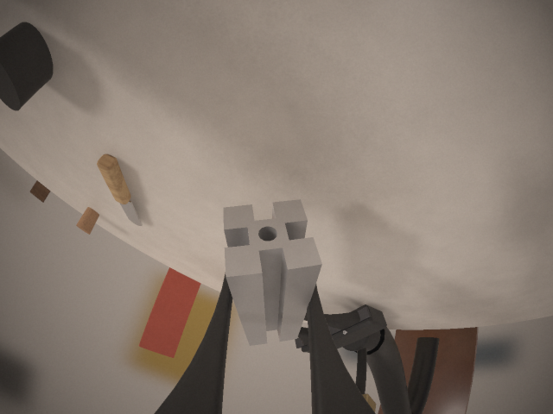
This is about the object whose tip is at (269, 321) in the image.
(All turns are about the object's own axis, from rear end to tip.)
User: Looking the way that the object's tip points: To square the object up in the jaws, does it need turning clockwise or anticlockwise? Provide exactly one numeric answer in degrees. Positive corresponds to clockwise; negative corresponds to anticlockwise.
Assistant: 10
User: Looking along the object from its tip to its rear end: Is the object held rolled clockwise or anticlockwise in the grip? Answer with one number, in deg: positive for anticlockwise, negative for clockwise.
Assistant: -10
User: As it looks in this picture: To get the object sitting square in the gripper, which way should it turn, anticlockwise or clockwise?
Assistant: Clockwise
